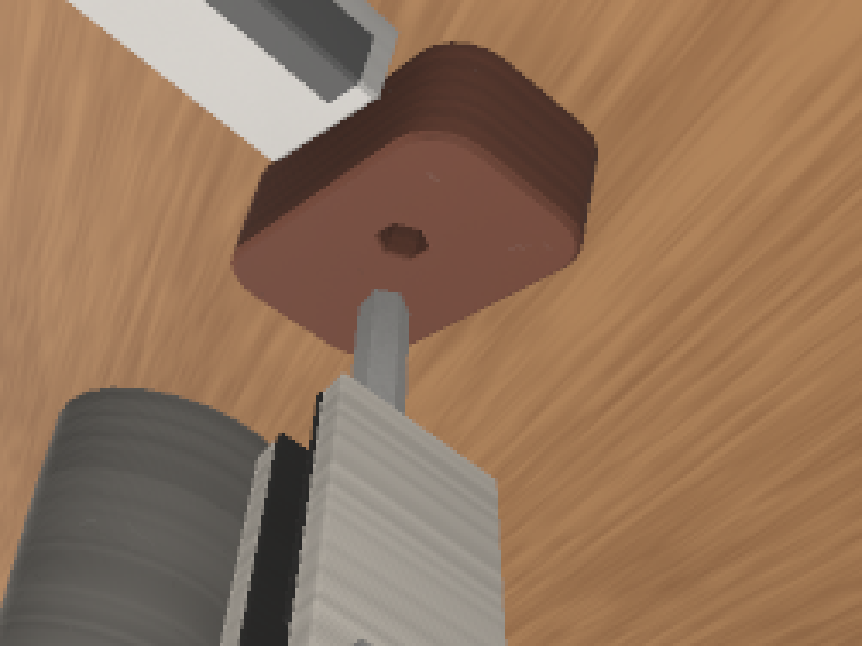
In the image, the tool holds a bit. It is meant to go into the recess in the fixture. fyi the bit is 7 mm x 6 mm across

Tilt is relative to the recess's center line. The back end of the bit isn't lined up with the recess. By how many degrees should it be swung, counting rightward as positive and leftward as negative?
-5.5°
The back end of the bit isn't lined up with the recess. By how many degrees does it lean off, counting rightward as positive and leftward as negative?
+5.5°
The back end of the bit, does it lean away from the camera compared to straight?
No
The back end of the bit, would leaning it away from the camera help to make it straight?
Yes
